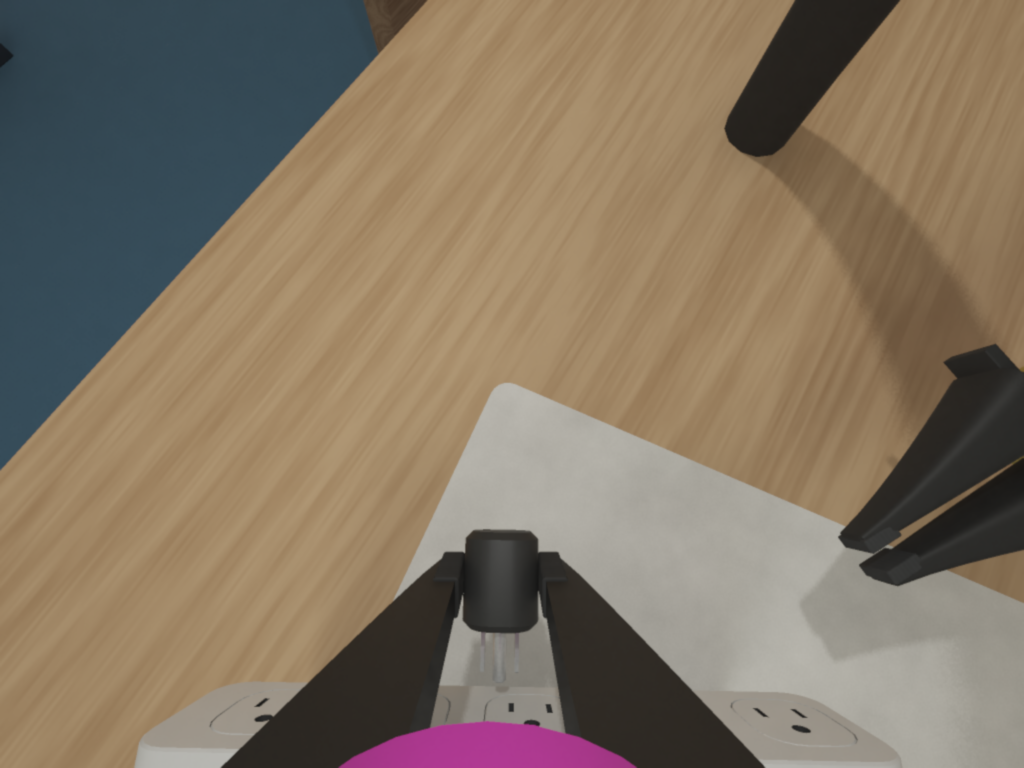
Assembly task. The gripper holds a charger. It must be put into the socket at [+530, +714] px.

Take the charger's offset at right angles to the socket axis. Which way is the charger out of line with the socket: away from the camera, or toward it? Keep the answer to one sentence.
It is out of line away from the camera.
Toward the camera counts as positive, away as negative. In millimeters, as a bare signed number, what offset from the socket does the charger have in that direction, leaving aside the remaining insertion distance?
-15.7
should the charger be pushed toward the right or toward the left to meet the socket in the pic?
toward the right
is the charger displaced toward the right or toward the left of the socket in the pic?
toward the left
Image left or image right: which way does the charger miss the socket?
Image left
